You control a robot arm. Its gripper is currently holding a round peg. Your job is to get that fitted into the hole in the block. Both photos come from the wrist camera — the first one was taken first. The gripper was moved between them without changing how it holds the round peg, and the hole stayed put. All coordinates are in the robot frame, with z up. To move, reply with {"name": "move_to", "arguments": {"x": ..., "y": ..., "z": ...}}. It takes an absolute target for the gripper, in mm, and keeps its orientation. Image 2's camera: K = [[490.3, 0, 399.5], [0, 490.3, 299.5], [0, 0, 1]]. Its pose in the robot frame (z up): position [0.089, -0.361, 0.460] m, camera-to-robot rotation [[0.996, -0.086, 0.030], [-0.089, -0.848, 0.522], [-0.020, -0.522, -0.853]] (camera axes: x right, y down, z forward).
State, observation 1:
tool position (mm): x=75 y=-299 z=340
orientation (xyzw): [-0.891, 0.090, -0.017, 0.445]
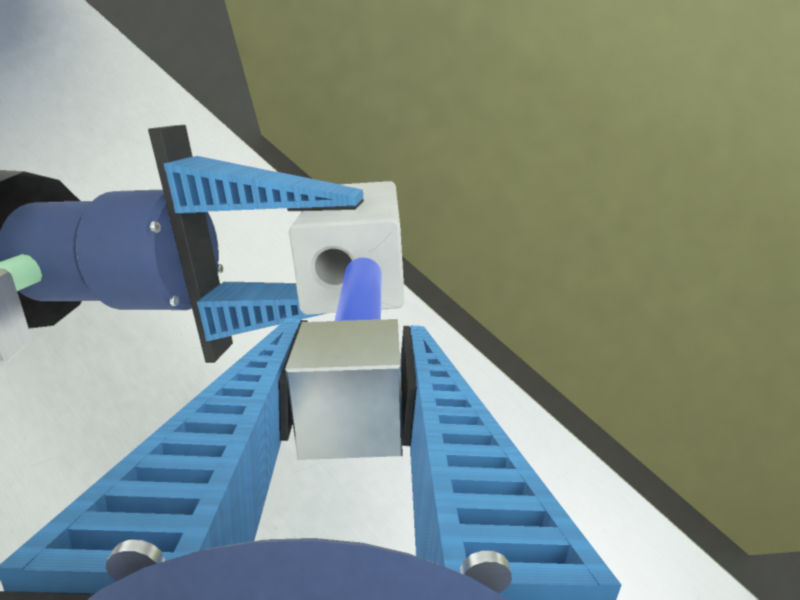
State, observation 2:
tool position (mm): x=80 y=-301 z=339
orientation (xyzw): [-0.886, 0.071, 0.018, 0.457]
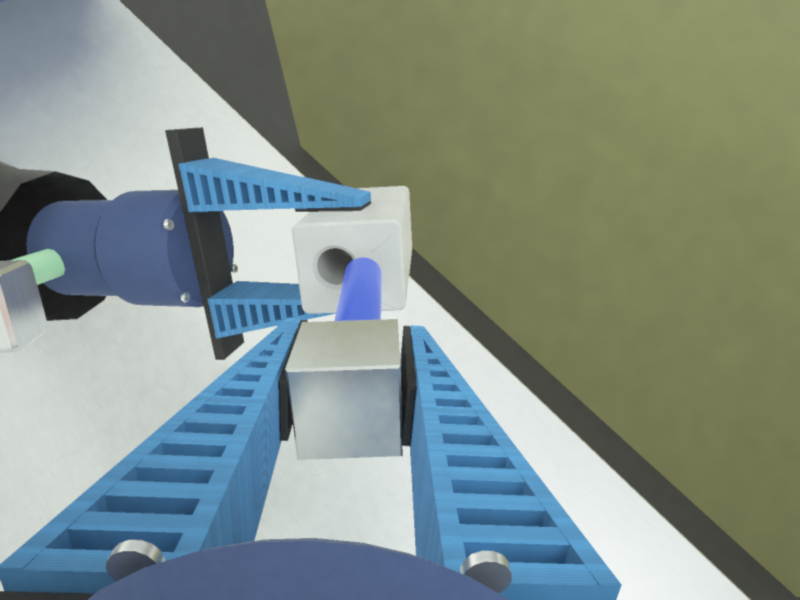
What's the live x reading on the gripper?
80 mm
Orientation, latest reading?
[-0.886, 0.071, 0.018, 0.457]
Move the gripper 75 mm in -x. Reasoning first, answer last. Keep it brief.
Now at x=80 y=-301 z=339
Move by x=-75 y=0 z=0
x: 80 - 75 = 5
y: -301 + 0 = -301
z: 339 + 0 = 339
Answer: {"name": "move_to", "arguments": {"x": 5, "y": -301, "z": 339}}
